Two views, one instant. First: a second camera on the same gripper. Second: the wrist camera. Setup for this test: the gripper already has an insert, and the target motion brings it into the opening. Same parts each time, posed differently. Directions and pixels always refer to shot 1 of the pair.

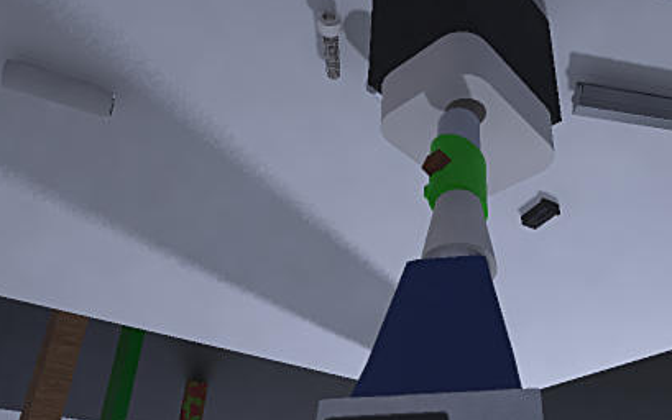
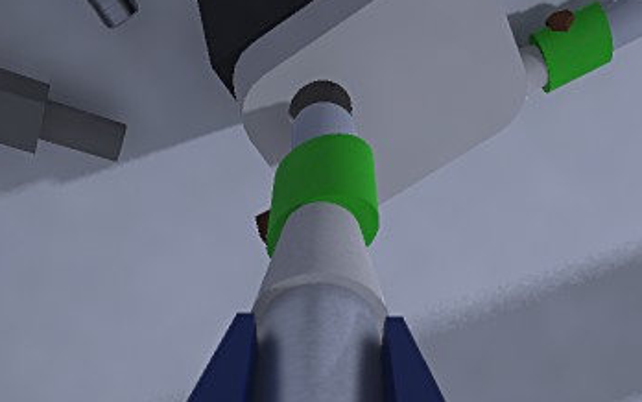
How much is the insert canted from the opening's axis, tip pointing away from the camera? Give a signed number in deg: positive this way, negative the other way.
12

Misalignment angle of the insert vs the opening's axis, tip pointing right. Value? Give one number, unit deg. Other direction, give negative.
1
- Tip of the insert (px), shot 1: [458, 125]
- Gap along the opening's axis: 0.0044 m

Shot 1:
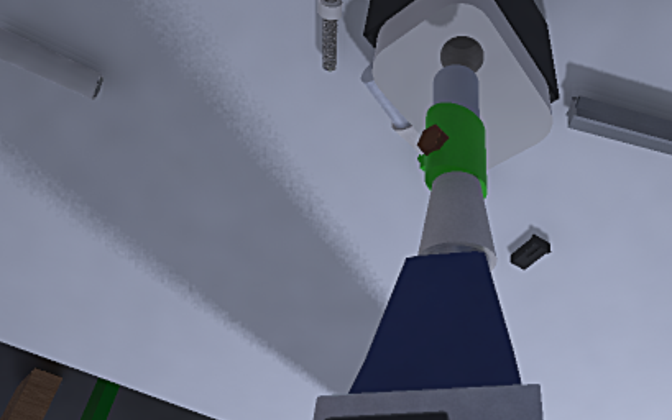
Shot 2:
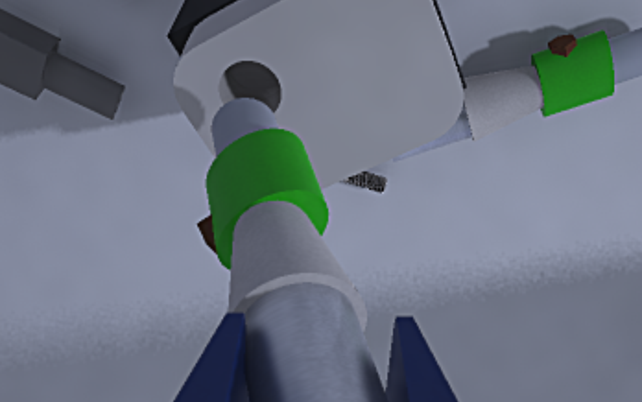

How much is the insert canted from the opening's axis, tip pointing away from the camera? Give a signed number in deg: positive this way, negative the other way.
-13

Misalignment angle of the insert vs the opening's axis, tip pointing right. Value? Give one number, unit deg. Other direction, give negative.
-1
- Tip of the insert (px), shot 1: [455, 81]
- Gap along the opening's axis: 0.0130 m

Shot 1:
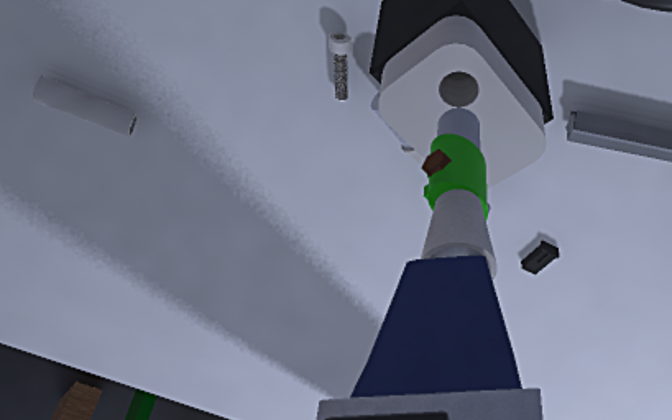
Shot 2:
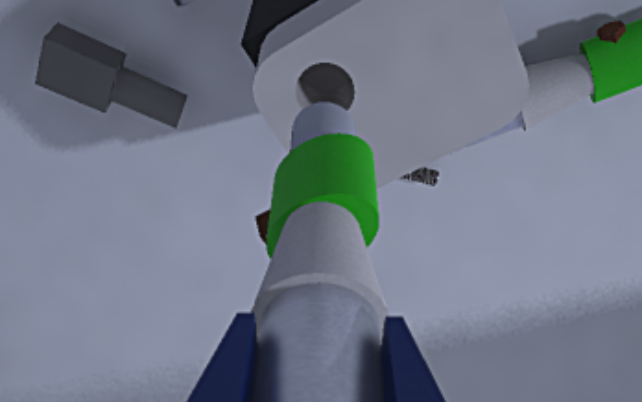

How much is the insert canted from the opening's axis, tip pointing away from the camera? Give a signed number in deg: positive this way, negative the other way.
0

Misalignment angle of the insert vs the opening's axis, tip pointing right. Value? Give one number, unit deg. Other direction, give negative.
0
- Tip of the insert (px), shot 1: [458, 125]
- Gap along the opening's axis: 0.0192 m

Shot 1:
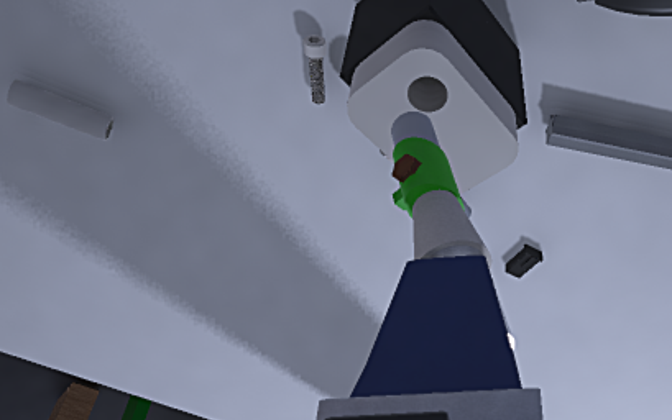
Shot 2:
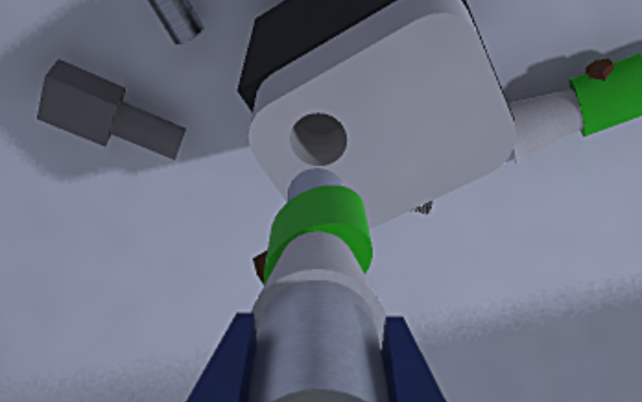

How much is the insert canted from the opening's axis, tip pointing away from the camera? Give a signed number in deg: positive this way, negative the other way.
2

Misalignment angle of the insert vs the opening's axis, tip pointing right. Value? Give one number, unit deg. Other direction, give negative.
-13
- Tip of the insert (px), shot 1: [411, 128]
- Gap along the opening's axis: 0.0175 m
